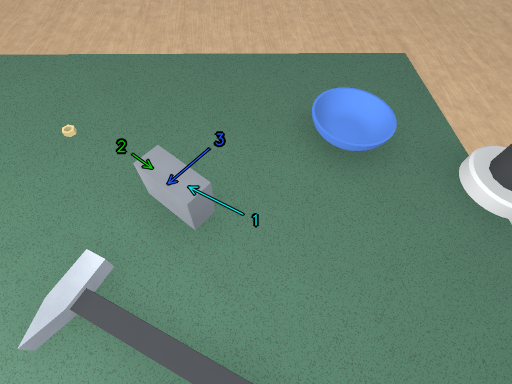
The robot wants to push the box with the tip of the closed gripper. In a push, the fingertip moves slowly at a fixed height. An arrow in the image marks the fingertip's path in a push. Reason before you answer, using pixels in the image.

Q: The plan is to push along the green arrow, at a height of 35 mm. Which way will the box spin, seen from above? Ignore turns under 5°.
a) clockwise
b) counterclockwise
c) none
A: Center of mass: (177, 188)
Path: (132, 154) to (151, 168)
Looking along the push, its line passes 1 mm right of the center of mass.
That leaves almost no lever to turn it.
Answer: c
